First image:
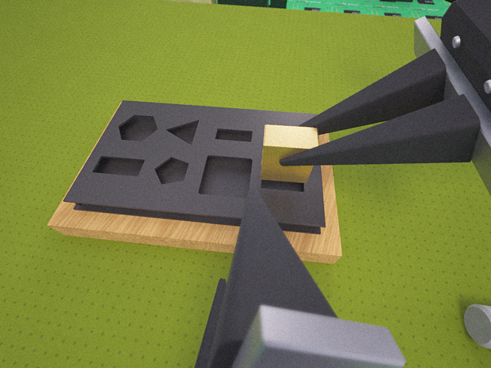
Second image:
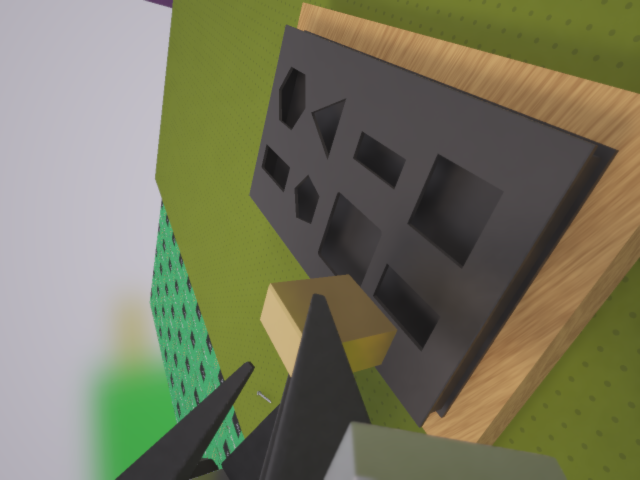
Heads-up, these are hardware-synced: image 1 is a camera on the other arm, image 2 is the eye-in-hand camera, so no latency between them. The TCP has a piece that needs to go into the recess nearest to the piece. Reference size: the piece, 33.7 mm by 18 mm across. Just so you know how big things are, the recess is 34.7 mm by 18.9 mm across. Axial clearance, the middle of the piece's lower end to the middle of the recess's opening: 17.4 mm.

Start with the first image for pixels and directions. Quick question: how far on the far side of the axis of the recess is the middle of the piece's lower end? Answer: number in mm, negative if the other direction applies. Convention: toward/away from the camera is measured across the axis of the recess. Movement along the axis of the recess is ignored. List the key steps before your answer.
The first image: leading end at [283, 172], recess at [282, 180]
The second image: leading end at [366, 316], recess at [403, 305]
Let g be the gap along the axis, d the offset away from the first image's camera, and s the offset to the right in the first image
s ≈ -0.9 mm
In the first image it looks 6.1 mm out along the axis: 0.57 g + 0.82 d = 6.1
In the second image it looks 15.7 mm out along the axis: 0.72 g - 0.58 d - 0.37 s = 15.7
Solving: g = 17.5 mm, d = -4.7 mm
Answer: -4.7
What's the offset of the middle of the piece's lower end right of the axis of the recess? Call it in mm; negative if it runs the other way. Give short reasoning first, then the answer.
Leading end at [283, 172], recess at [282, 180]
Gap along the axis ≈ 17.4 mm
Pushed straight in, it lands at [280, 184]
Its miss has a component of 1.1 px left
Scale that way ≈ 1.23 px/mm
Offset = 1.1 / 1.23 = 0.9 mm
Answer: -0.9
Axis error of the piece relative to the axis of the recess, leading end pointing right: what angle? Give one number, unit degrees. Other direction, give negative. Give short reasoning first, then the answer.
Leading end at [283, 172]
30 mm back along its center line: [289, 145]
If it were straight, that would be at [289, 145]
The difference has a component of 0.0 px left
At about 1.55 px/mm, that's 0.0 / 1.55 = 0.0 mm
Its rear end leans asin(0.0 / 30) = 0° that way
Answer: 0
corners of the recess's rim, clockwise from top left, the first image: [262, 169], [303, 172], [304, 191], [260, 188]
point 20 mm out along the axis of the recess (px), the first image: [286, 165]
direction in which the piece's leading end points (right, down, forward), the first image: [0.00, 0.55, 0.84]
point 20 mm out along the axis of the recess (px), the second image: [366, 312]
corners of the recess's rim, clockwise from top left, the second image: [386, 263], [440, 316], [421, 351], [372, 295]
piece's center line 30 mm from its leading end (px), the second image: [302, 329]
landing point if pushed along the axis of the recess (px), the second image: [397, 310]
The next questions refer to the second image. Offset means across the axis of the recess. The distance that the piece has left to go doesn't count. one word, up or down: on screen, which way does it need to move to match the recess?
up
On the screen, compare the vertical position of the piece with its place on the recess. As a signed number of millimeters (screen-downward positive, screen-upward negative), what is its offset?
+1.7 mm
